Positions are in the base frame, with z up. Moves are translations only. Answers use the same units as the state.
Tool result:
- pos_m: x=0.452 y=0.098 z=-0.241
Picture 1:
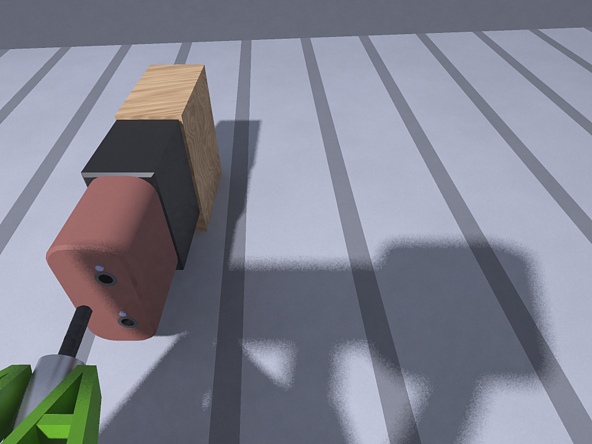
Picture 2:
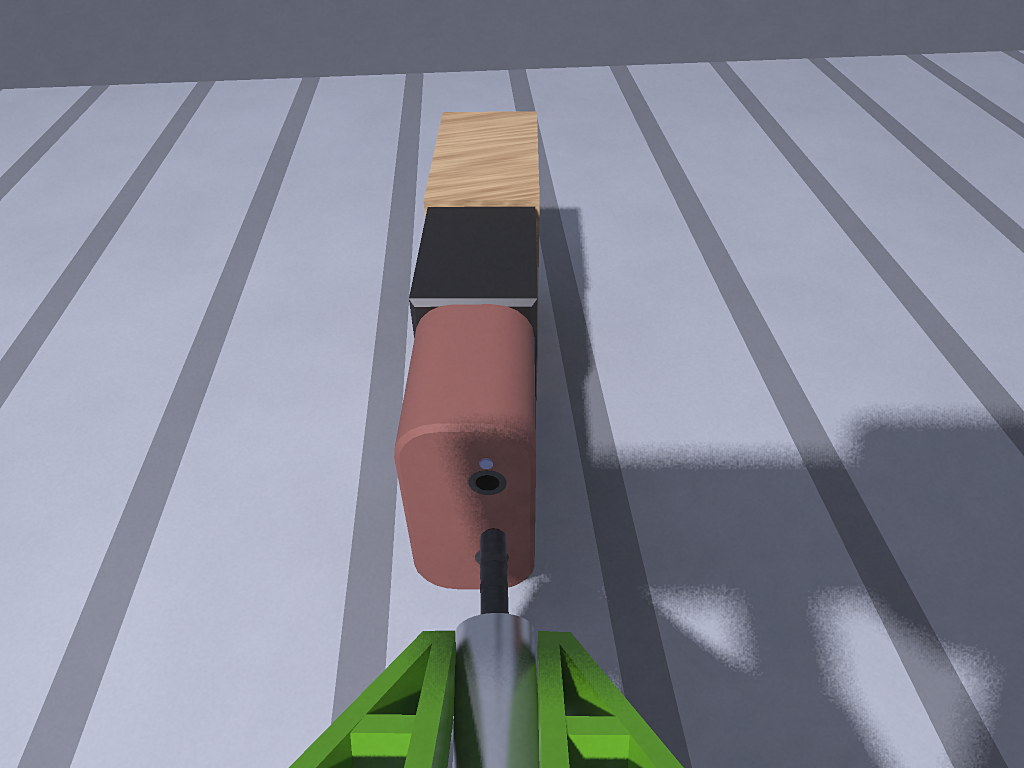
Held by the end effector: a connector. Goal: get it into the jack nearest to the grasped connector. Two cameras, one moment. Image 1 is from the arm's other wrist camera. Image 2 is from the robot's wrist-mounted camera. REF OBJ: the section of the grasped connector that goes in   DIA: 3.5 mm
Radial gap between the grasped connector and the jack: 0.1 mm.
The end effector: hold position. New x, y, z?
x=0.452 y=0.098 z=-0.241
